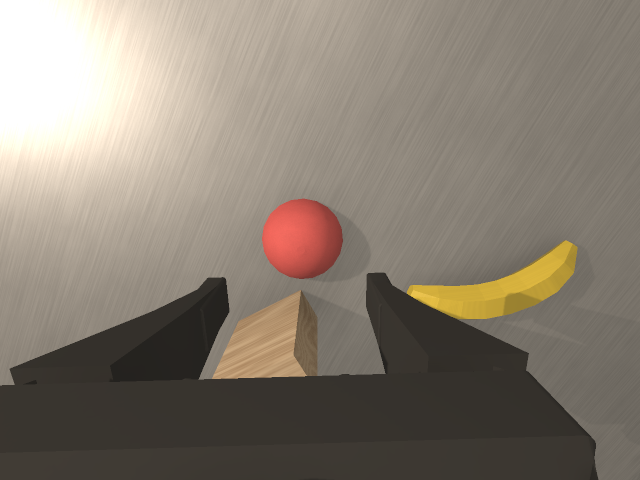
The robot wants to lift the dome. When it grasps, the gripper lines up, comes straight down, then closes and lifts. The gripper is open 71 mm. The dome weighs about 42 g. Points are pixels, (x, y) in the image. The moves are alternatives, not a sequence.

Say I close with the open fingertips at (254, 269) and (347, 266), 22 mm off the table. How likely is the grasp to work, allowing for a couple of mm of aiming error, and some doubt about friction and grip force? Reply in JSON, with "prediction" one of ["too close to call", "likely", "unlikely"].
{"prediction": "unlikely"}

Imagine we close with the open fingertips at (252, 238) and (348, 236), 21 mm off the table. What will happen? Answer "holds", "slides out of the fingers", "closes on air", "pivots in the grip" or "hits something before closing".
slides out of the fingers
